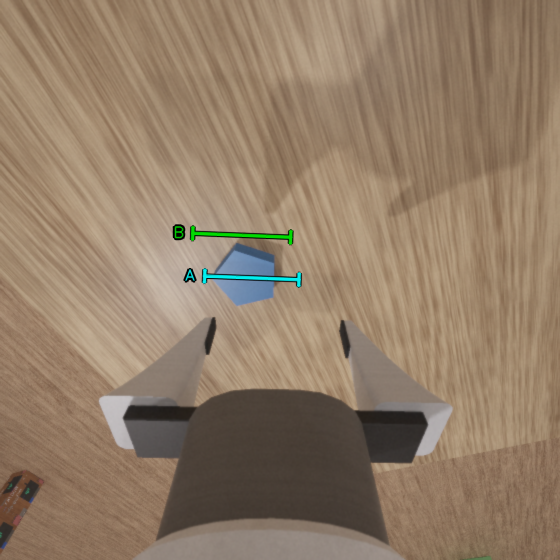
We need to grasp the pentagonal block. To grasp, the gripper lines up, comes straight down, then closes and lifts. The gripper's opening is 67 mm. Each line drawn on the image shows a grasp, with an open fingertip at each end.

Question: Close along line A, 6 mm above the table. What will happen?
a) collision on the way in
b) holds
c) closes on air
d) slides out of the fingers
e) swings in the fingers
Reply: b
